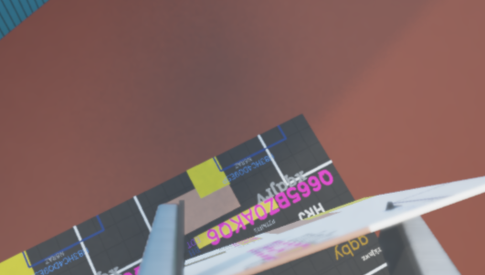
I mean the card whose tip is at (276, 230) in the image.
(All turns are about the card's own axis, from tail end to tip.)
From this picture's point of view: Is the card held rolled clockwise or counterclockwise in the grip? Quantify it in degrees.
counterclockwise, 19.1°
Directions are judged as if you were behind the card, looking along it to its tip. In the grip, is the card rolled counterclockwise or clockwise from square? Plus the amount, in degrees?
counterclockwise, 19.1°
